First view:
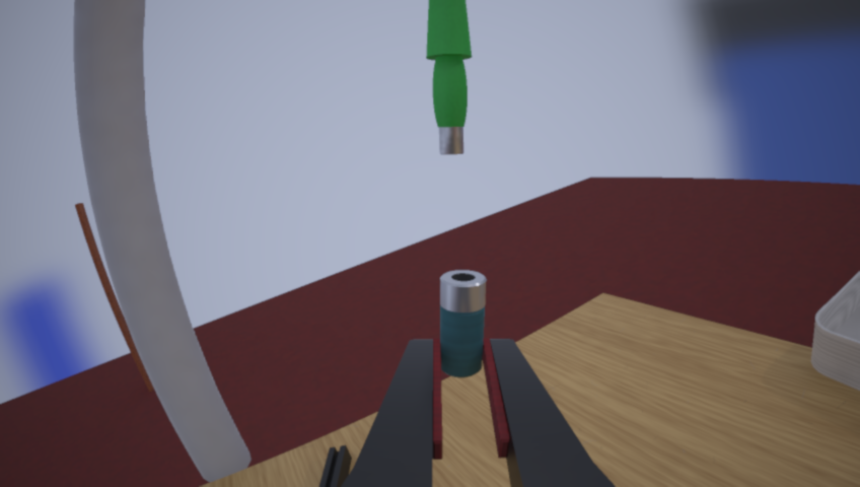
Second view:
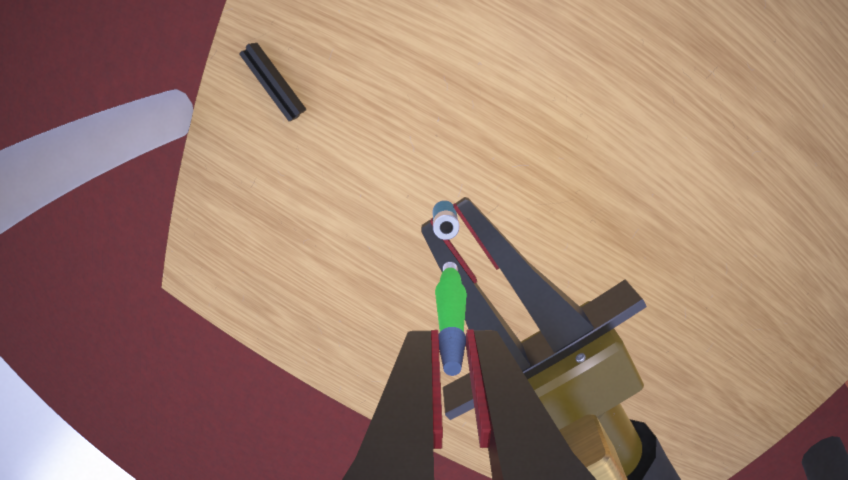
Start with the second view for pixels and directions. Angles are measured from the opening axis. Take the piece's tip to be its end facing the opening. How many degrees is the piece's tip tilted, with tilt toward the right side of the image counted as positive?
2.2°

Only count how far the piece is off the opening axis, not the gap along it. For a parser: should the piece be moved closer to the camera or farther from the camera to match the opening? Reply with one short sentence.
It should be moved closer to the camera.

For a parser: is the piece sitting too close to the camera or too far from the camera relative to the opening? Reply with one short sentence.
It is too far from the camera.
